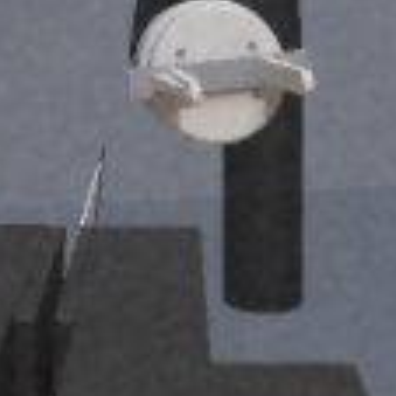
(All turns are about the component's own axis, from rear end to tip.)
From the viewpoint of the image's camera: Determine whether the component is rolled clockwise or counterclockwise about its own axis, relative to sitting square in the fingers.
Clockwise
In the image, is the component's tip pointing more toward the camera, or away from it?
Away
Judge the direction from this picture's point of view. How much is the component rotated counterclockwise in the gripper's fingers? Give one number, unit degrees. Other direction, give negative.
-5
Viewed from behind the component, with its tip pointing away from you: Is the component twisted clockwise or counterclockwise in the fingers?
Clockwise
